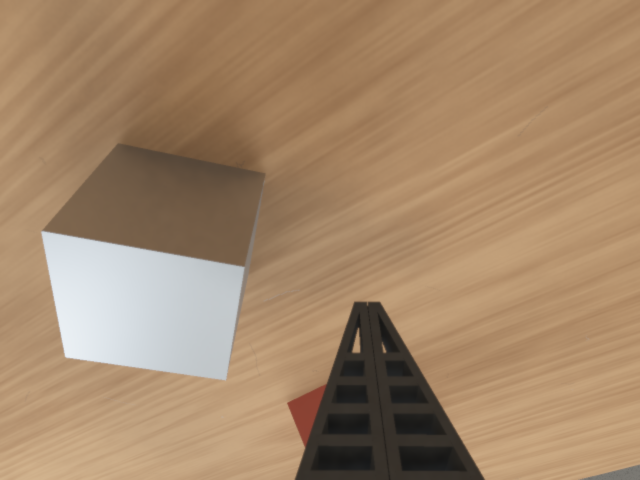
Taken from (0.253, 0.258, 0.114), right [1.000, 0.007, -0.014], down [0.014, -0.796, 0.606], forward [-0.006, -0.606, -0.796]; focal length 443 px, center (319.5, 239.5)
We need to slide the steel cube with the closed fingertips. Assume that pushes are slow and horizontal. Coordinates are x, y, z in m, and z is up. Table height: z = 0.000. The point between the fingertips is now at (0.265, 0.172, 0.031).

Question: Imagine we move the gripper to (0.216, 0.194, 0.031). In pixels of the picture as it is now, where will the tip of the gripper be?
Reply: (167, 238)

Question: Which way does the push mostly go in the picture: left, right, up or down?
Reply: left

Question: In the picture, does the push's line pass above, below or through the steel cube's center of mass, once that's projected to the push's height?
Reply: Above it

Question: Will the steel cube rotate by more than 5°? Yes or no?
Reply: Yes

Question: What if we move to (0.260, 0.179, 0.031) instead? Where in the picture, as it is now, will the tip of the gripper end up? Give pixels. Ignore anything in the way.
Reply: (348, 288)

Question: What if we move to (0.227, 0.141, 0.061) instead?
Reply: (216, 476)

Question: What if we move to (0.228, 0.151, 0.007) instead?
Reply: (247, 298)
